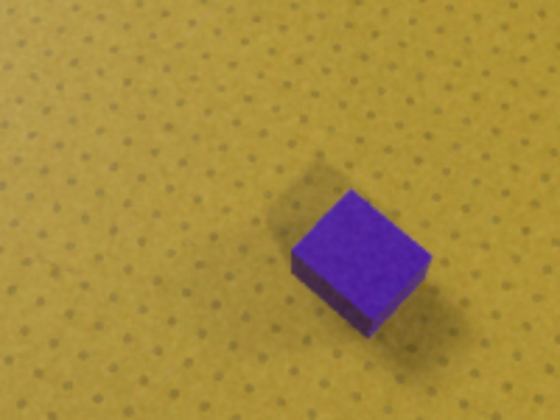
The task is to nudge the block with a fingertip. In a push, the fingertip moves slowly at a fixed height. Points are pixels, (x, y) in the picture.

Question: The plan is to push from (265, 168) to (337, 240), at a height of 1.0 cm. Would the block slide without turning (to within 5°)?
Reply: Yes.
